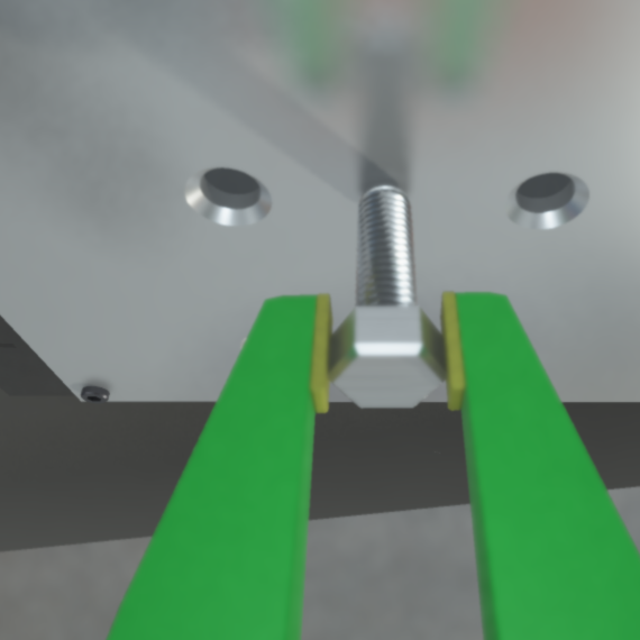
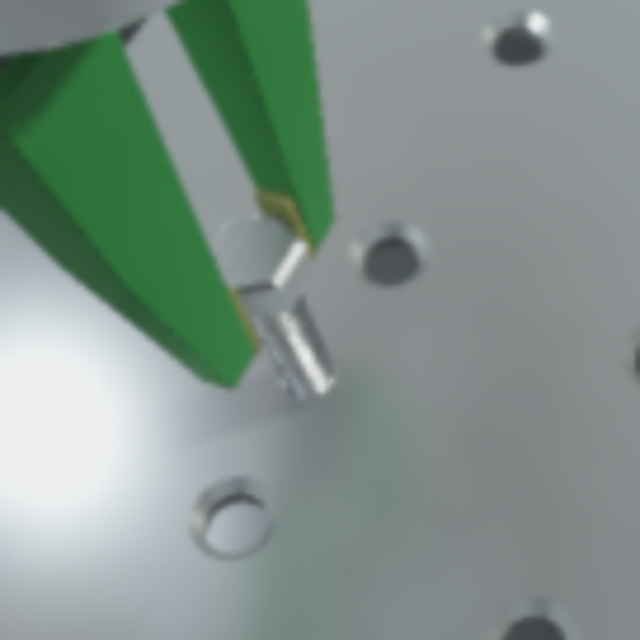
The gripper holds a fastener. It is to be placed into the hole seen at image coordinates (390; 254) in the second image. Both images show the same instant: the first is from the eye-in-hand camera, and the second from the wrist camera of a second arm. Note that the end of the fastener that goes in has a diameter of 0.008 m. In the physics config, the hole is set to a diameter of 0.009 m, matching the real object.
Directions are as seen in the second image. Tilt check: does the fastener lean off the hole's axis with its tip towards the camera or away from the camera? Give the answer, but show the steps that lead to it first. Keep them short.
If it were straight, the fastener would be seen about 30° from end-on
It's seen about 36° from end-on
Its back end leans 36 - 30 = 6° away from the camera, so its tip points towards the camera
Final answer: towards
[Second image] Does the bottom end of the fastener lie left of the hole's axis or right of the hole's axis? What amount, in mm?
left, 15.5 mm
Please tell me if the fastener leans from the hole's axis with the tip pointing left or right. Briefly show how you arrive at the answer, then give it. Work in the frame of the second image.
Tip at (310, 377)
30 mm back along its center line: (252, 257)
If it were straight, that would be at (279, 267)
The difference has a component of 24.2 px left
At about 7.72 px/mm, that's 24.2 / 7.72 = 3.1 mm
Its back end leans asin(3.1 / 30) = 6° that way, so its tip points right
Final answer: right
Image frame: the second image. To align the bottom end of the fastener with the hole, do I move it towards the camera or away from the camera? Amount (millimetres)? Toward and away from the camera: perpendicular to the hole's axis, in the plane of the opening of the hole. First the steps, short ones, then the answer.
The second image: tip at (310, 377), hole at (390, 254)
The first image: tip at (384, 205), hole at (546, 202)
Let g be the gap along the axis, d the offset away from the second image's camera, and s the offset to the right in the second image
s ≈ -15.5 mm
In the second image it looks -15.5 mm out along the axis: 0.55 g + 0.83 d + 0.04 s = -15.5
In the first image it looks -4.6 mm out along the axis: 0.76 g - 0.21 d + 0.62 s = -4.6
Solving: g = 1.4 mm, d = -18.8 mm
Final answer: away, 18.8 mm
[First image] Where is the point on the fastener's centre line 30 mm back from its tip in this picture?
(387, 373)
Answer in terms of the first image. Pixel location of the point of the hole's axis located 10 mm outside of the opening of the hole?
(556, 255)
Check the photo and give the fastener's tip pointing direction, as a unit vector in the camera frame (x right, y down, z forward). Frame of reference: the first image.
[-0.03, -0.76, 0.65]
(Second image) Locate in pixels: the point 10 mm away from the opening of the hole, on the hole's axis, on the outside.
(383, 218)
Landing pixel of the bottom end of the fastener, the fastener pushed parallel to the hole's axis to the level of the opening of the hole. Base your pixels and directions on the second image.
(311, 382)
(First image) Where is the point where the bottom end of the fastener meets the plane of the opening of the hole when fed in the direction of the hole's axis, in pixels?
(384, 198)
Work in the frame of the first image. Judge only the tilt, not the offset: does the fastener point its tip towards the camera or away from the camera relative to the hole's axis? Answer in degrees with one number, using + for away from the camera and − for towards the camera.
8
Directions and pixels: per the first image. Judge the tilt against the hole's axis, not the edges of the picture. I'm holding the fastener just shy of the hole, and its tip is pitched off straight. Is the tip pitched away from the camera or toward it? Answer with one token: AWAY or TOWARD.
AWAY
